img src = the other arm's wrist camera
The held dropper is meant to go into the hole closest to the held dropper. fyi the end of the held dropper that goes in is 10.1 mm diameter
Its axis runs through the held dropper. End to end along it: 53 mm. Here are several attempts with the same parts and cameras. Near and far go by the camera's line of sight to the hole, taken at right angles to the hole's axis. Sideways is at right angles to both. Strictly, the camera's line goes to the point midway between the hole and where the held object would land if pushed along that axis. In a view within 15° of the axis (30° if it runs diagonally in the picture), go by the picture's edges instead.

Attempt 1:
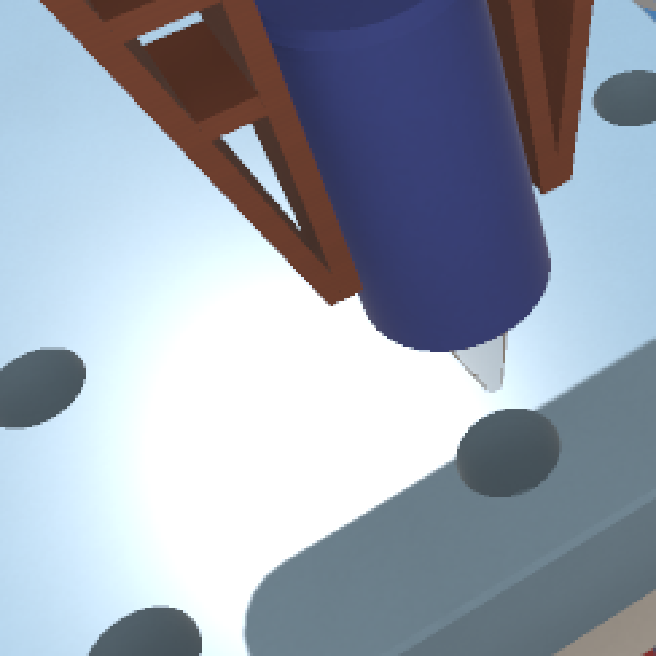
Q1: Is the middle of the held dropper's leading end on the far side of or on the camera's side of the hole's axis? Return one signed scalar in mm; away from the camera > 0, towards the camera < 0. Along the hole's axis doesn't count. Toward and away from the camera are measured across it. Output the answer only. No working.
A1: +3

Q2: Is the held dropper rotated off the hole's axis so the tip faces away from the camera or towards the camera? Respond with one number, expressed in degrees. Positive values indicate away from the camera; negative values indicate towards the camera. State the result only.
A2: 0

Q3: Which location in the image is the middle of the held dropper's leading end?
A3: (493, 384)

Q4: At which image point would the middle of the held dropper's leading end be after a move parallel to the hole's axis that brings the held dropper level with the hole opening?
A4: (508, 429)

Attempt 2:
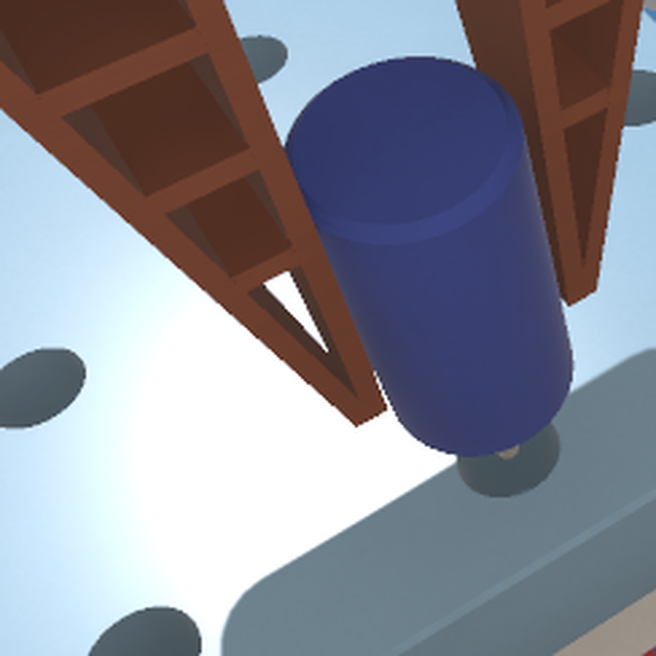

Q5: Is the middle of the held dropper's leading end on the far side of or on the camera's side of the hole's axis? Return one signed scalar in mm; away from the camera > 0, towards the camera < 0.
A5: 0

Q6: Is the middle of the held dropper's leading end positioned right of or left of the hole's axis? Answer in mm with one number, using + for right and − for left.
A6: 0

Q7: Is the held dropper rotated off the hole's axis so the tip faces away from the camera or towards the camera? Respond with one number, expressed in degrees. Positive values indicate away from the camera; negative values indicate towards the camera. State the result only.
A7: +8

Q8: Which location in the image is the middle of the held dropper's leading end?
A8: (507, 450)

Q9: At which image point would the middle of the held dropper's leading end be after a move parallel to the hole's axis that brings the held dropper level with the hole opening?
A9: (508, 451)

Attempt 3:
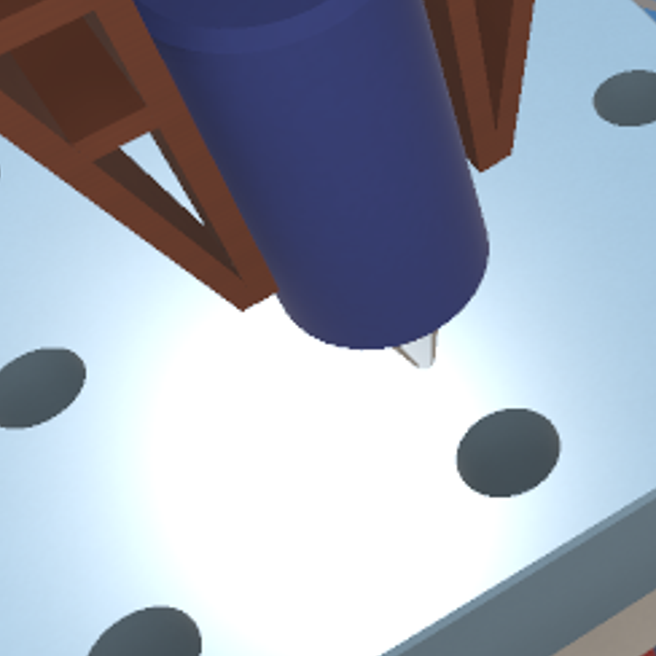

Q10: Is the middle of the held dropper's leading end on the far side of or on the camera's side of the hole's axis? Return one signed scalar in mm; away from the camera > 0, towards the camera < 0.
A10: -1

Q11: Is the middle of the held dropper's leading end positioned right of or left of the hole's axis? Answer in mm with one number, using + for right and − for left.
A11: -5

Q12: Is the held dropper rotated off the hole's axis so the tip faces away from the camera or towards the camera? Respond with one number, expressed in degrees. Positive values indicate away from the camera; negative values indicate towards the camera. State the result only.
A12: +8

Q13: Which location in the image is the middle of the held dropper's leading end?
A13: (423, 360)

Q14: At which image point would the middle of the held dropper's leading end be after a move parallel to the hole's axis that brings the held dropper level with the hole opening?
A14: (467, 472)

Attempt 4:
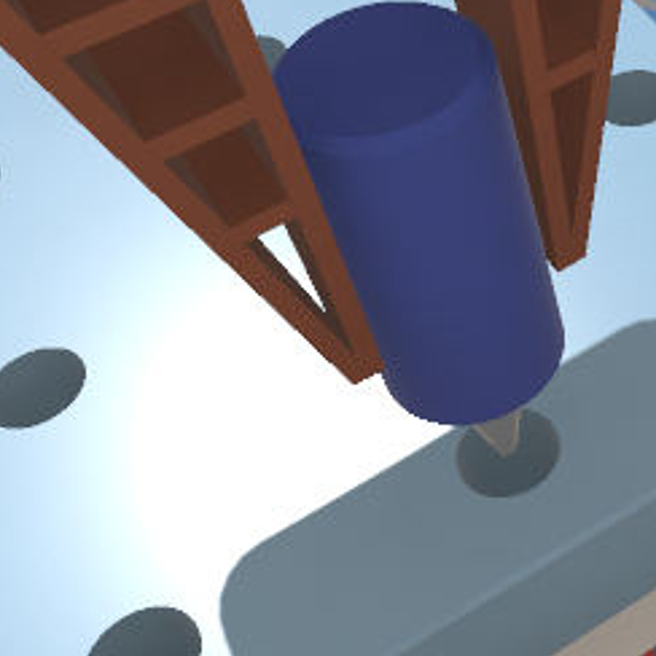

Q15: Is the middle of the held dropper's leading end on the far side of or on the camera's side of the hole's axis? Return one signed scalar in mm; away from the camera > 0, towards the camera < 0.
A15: 0

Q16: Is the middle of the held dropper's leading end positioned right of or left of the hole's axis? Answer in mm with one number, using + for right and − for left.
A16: 0

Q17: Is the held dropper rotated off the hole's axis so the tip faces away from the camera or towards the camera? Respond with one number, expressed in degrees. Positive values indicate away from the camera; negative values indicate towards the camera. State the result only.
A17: 0

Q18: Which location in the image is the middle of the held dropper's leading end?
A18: (506, 447)

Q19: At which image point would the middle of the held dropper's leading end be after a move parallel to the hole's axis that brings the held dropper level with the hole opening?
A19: (508, 451)

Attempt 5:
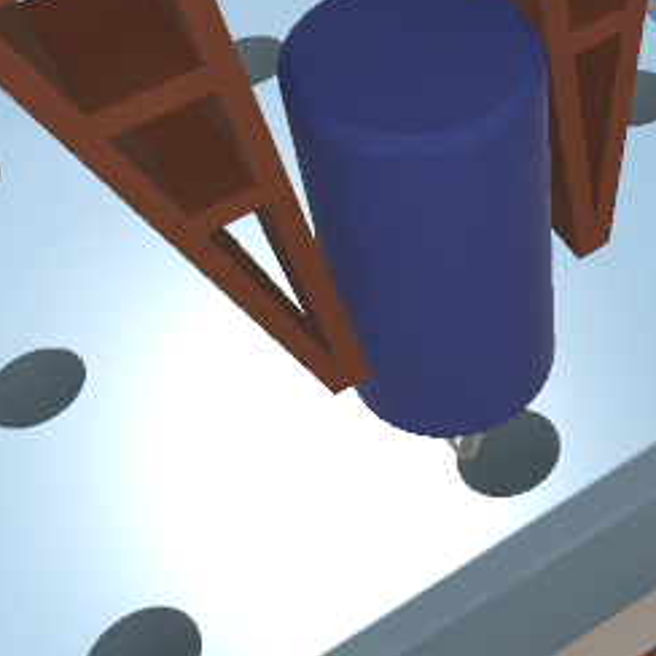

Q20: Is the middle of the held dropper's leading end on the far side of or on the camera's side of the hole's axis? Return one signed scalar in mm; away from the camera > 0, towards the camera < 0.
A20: -5

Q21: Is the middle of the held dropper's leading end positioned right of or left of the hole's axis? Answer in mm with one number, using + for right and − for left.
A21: -4

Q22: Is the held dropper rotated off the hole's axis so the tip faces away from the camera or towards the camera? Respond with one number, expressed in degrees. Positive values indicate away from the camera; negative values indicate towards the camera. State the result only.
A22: +6

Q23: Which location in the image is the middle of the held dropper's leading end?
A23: (466, 450)

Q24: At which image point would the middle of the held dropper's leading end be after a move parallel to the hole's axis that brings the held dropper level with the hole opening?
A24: (486, 504)

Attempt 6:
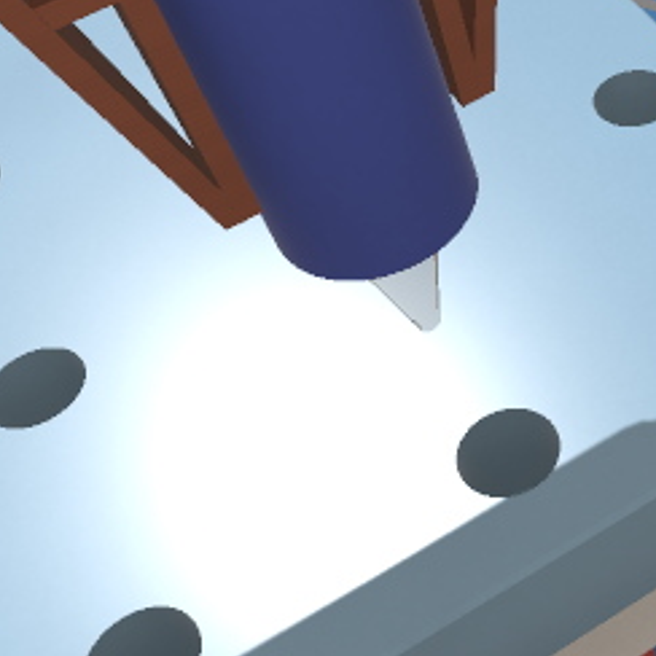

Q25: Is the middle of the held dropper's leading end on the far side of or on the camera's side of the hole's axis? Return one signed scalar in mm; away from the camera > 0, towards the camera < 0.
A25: +3

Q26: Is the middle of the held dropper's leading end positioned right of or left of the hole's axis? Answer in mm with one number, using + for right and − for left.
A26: -3

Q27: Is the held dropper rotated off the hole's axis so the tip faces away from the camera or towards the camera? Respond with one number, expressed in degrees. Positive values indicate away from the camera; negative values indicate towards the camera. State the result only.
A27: 0

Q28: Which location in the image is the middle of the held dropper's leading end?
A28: (428, 323)

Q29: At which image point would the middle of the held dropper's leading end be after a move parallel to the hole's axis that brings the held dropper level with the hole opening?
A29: (473, 443)

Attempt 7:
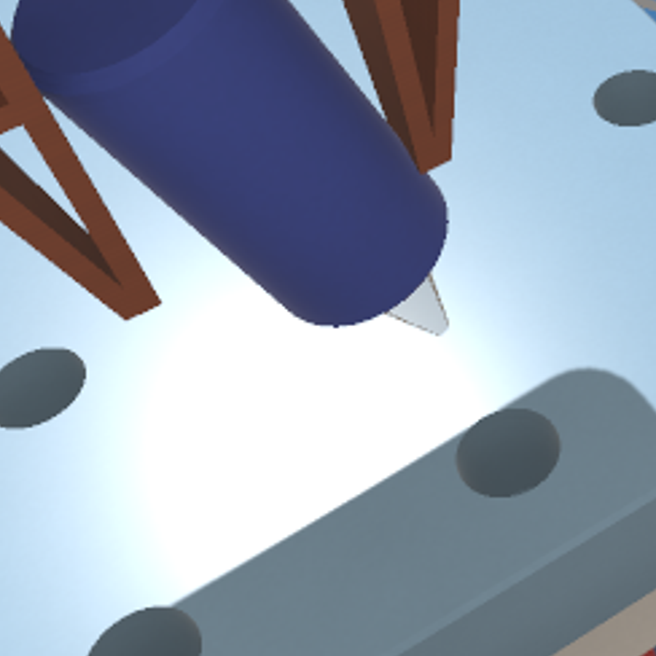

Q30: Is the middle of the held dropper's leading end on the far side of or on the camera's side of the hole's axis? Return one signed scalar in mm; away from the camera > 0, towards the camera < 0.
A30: +9

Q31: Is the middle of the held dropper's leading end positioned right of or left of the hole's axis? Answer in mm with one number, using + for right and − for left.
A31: -2

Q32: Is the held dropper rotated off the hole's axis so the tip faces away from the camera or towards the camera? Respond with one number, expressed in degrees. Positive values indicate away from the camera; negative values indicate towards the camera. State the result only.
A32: +5

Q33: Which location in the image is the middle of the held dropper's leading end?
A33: (440, 327)

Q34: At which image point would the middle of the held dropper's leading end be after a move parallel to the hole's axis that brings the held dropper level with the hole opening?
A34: (464, 395)

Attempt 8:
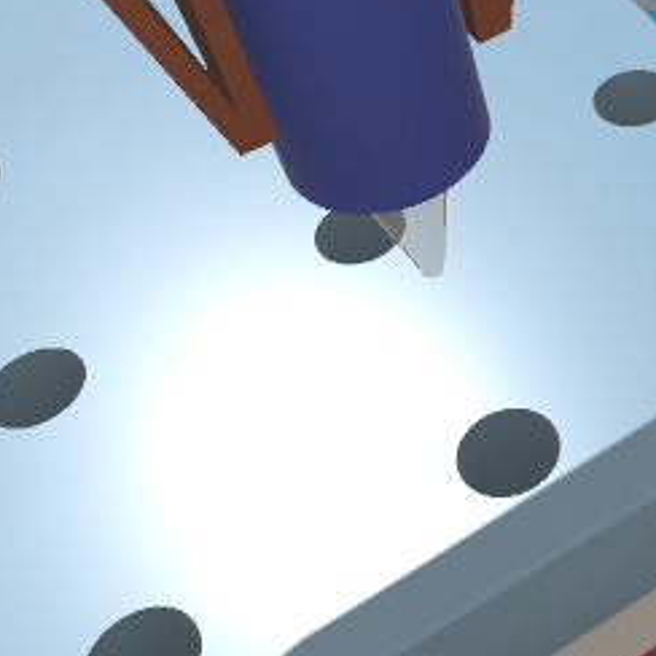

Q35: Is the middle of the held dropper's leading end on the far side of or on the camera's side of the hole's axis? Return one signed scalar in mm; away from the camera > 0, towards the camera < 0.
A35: +6

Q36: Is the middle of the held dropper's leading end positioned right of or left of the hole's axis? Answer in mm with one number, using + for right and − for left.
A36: -1

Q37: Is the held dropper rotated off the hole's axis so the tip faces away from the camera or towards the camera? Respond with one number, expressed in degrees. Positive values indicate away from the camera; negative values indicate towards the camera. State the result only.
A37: 0

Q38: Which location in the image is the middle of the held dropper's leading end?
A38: (433, 269)

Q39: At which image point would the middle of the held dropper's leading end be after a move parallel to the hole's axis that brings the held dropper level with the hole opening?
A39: (483, 414)
